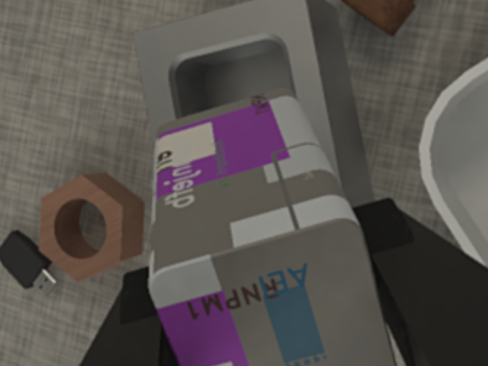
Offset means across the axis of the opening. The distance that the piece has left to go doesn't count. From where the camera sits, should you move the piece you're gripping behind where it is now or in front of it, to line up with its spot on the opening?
Behind
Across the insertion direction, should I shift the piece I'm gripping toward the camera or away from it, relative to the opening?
I should shift it away from the camera.
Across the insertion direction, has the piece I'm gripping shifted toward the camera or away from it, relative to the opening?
It has shifted toward the camera.
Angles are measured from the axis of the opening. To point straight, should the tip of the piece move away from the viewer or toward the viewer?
toward
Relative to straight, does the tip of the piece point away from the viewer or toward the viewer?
away
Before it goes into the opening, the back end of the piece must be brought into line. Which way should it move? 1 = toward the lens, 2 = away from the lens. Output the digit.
2
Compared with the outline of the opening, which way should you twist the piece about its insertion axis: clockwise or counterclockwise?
Twist it clockwise.
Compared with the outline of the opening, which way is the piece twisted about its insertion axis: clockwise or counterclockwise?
It's twisted counterclockwise.
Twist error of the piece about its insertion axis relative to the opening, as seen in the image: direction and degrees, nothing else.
counterclockwise 2°
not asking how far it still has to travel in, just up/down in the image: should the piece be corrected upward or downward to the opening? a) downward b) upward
b
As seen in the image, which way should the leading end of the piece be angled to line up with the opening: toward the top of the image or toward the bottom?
bottom
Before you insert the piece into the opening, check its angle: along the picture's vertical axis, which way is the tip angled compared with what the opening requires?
Up
